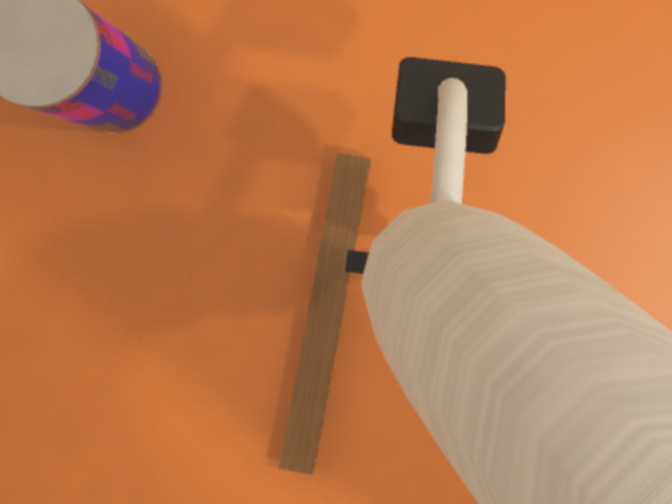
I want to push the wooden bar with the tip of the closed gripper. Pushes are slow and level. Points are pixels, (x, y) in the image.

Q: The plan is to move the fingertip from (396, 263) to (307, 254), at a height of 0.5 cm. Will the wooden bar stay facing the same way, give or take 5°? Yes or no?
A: No
